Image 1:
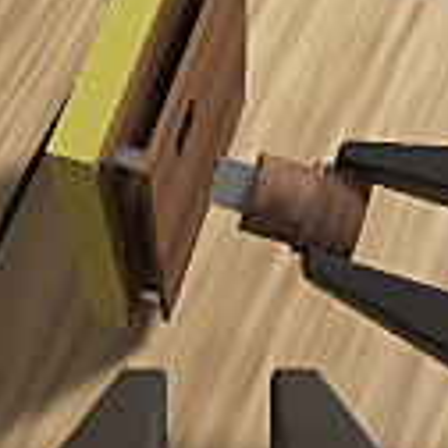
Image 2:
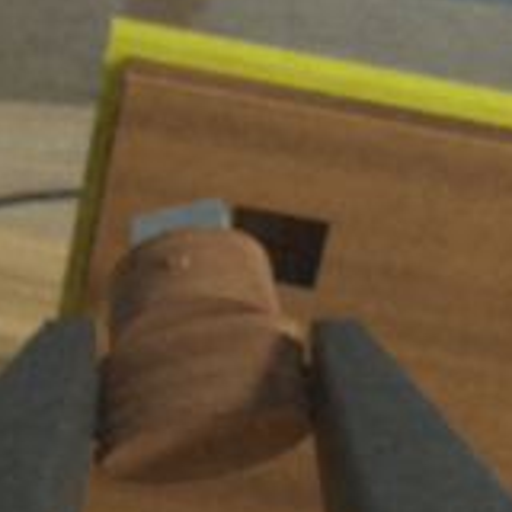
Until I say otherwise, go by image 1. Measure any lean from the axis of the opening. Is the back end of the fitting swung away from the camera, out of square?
Yes

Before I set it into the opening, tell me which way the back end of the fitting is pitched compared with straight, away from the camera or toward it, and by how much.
Away from the camera by 13.7°

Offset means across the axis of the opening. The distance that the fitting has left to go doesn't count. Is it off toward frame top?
No

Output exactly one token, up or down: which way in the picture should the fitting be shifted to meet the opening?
up

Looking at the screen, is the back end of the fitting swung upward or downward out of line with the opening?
downward

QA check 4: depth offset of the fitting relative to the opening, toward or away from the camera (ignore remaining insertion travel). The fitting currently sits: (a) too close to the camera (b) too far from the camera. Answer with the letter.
a
